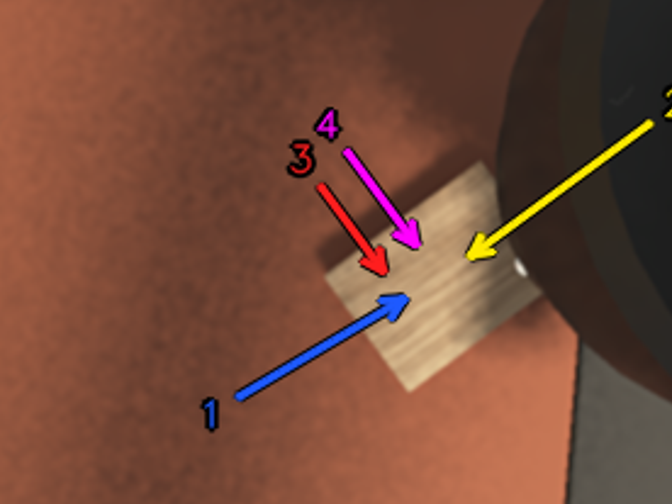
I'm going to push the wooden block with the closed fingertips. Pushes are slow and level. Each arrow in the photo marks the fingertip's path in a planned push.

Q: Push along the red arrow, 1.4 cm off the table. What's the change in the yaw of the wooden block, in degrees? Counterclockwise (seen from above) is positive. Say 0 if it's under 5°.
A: 22
